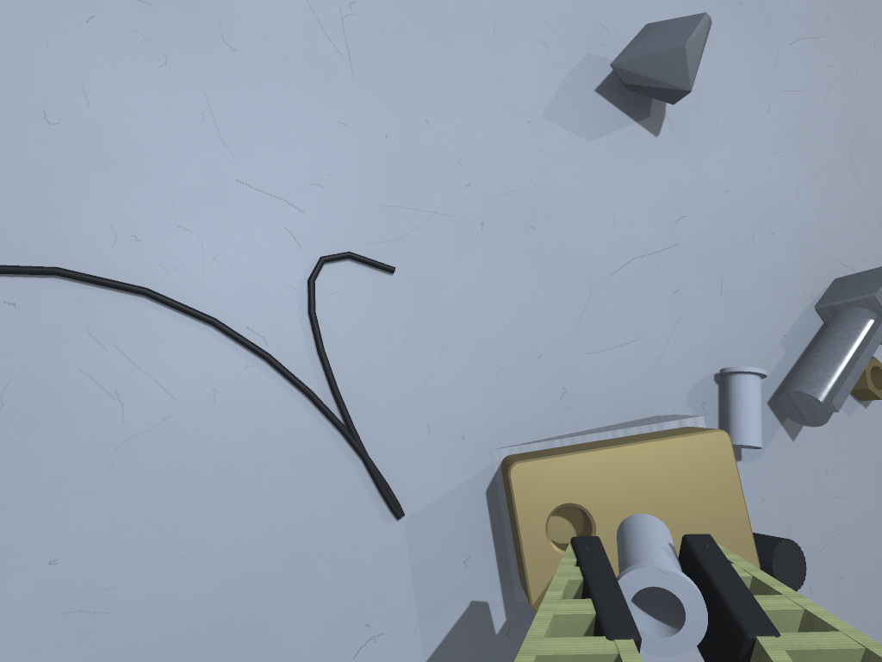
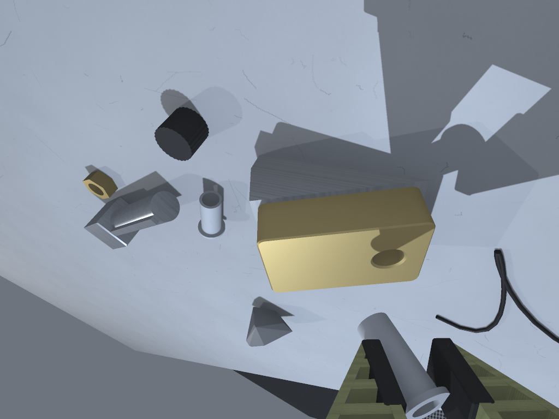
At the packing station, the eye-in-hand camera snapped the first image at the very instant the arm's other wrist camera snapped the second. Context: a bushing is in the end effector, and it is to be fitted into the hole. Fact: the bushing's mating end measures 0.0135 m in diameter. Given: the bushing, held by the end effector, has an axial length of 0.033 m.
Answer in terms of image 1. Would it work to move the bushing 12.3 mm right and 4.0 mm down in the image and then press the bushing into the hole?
Not yet. That move goes the wrong way. Swing the bushing's tail end 17° right and 11° up in the image, pivoting on its leading end. Shift the bushing 12.3 mm left and 4.0 mm down in the image. Then guide it straight in.
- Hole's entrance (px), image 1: [570, 529]
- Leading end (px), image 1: [643, 539]
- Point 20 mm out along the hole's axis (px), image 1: [589, 547]
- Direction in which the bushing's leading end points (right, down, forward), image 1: [0.29, -0.06, 0.95]
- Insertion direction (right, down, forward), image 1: [0.00, 0.14, 0.99]
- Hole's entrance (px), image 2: [388, 259]
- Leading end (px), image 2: [372, 323]
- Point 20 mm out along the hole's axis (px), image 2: [400, 301]
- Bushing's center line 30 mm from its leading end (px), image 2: [420, 399]
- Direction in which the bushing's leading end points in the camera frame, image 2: [-0.32, -0.58, 0.75]
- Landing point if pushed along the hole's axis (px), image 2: [359, 264]
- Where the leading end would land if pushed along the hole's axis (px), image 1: [609, 516]
